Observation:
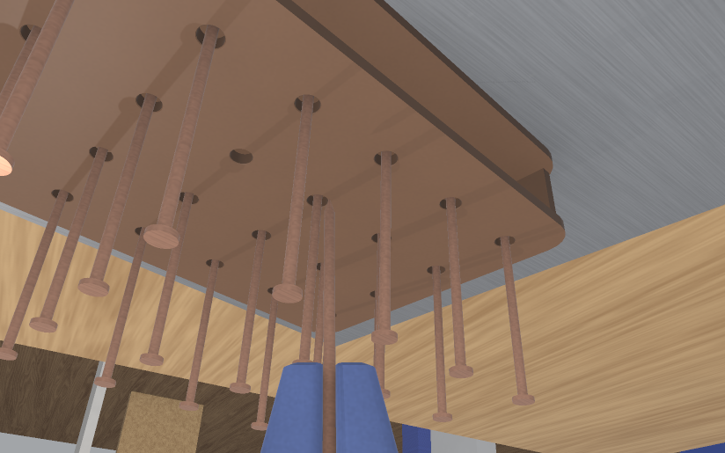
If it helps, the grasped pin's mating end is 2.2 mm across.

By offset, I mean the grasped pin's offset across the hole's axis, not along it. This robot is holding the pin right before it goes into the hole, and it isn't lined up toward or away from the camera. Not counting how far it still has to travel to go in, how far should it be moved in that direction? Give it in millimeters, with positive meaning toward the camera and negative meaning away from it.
-4 mm

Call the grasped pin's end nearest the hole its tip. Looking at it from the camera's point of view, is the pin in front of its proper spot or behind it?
front

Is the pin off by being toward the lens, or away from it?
Toward the lens, 4 mm.

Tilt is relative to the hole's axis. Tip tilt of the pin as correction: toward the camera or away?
As correction, the tip should be tilted 2.5° toward the camera.

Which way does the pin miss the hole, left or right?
right

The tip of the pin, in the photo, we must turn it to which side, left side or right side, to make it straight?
right

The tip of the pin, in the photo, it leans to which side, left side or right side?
left

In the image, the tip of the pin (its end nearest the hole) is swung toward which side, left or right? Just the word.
left
